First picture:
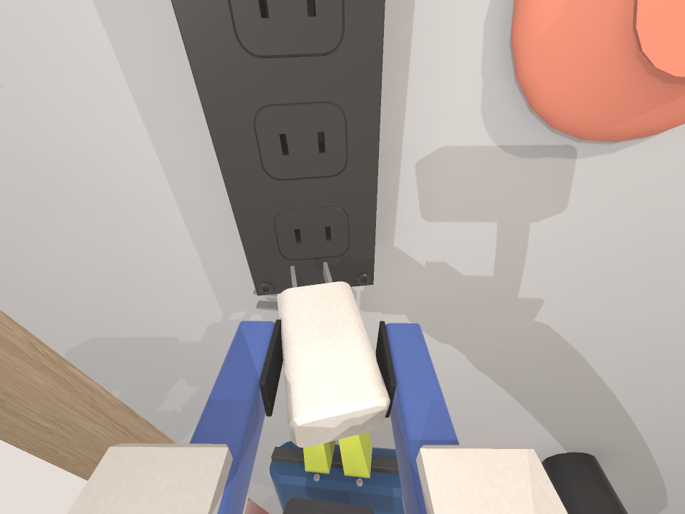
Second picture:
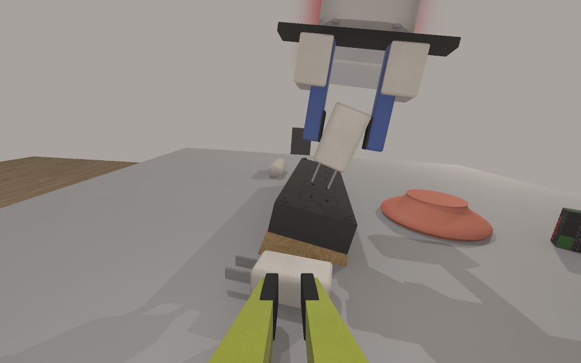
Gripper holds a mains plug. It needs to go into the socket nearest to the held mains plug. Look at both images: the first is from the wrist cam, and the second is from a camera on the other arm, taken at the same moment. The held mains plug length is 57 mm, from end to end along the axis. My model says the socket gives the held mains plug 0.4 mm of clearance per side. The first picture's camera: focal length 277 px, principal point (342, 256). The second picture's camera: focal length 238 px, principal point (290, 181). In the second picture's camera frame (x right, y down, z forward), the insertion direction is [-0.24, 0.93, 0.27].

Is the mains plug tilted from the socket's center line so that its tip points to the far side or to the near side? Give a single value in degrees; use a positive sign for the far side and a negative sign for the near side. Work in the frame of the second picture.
+4.3

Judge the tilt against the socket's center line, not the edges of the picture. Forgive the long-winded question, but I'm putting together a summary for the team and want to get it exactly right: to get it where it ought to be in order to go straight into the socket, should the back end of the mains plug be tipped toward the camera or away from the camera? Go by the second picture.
Away

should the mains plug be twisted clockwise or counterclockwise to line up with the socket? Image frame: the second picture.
counterclockwise

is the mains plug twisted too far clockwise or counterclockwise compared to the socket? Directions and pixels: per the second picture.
clockwise

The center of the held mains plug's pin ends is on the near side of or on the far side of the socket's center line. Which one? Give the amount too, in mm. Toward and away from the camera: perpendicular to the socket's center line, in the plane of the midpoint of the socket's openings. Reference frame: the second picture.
8 mm to the near side

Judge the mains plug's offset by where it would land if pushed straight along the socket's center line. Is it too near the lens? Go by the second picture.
Yes

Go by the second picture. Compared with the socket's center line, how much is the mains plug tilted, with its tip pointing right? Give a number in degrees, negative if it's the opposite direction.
-7.4

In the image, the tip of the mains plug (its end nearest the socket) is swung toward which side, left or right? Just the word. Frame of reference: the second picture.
left

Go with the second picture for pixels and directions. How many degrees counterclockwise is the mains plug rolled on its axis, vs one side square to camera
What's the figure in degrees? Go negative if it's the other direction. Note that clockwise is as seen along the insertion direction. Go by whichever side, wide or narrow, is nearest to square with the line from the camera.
+1.6

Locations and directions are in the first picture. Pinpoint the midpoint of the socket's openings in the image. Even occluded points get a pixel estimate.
(313, 235)

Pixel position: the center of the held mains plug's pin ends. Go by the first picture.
(308, 269)

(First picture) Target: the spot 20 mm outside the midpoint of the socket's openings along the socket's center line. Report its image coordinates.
(314, 263)

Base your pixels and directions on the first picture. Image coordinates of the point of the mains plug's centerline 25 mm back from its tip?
(319, 320)

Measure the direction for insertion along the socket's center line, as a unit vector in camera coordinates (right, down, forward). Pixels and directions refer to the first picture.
[-0.10, -0.58, 0.81]

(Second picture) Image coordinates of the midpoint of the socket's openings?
(318, 198)

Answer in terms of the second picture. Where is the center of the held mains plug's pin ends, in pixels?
(320, 184)

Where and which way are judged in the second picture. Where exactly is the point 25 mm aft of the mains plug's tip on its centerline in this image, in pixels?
(333, 153)

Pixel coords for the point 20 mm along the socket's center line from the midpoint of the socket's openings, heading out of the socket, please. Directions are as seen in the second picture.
(326, 174)

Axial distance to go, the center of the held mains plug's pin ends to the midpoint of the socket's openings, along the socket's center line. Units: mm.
13 mm

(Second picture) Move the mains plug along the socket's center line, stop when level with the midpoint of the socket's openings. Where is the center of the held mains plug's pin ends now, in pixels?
(315, 200)

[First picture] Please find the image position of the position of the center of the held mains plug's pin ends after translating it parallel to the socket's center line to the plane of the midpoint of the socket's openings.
(308, 250)

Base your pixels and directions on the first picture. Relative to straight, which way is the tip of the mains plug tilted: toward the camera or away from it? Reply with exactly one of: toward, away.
toward

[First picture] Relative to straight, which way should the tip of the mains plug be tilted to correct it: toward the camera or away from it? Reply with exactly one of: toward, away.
away

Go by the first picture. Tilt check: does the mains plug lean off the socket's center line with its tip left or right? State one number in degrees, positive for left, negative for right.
+7.5

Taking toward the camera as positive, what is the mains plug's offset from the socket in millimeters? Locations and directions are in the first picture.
-8 mm

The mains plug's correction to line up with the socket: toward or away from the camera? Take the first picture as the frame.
Toward
